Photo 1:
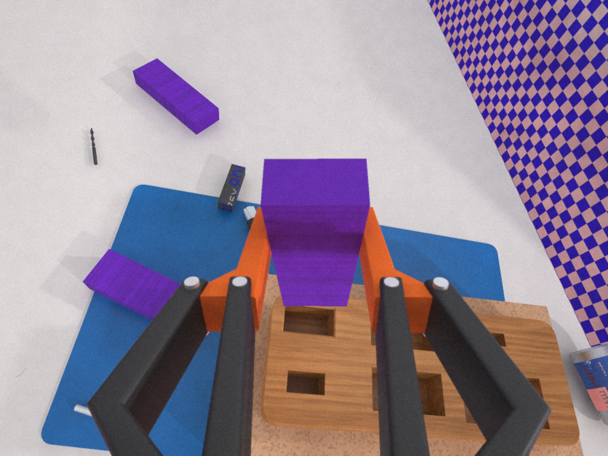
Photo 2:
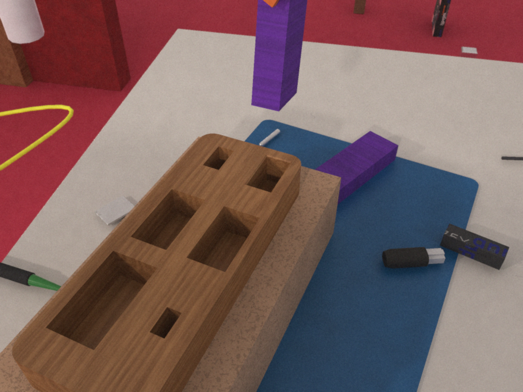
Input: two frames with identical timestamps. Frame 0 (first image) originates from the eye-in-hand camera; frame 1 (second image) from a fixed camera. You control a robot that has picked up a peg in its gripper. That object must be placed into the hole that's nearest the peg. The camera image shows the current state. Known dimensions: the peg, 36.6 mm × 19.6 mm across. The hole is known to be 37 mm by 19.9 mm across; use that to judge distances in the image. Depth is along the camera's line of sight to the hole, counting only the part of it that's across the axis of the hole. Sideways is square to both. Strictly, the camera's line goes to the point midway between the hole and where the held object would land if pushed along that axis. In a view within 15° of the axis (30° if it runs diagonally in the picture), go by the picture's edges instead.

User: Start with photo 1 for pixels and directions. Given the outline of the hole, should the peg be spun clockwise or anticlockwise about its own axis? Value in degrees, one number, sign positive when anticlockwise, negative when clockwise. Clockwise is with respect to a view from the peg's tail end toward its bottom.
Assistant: -3

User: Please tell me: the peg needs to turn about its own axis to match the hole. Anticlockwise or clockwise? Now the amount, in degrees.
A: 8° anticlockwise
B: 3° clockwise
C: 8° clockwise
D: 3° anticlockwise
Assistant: B

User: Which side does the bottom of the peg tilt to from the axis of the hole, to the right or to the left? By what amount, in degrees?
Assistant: right, 9°

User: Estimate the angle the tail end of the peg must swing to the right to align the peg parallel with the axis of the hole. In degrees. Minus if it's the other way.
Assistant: 9
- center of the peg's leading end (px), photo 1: [315, 290]
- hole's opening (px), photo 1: [309, 319]
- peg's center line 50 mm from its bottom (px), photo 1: [315, 254]
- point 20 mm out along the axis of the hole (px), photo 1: [314, 311]
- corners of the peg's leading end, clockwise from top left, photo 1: [284, 274], [345, 274], [346, 306], [283, 306]
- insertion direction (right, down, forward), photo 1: [-0.16, 0.47, 0.87]
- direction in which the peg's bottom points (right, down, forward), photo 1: [0.03, 0.48, 0.88]
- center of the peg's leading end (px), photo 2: [274, 98]
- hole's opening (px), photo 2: [268, 172]
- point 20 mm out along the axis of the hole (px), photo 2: [269, 152]
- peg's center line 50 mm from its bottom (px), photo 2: [281, 24]
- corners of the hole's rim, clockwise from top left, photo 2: [266, 155], [290, 162], [271, 191], [246, 183]
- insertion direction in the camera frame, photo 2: [0.00, 0.73, 0.69]
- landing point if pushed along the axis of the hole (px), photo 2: [273, 167]
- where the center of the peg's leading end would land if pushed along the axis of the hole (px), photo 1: [299, 318]

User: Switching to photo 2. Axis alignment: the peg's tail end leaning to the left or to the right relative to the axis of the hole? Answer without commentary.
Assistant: right

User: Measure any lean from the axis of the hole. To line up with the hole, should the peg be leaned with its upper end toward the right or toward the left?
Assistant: Its upper end should be leaned toward the left.
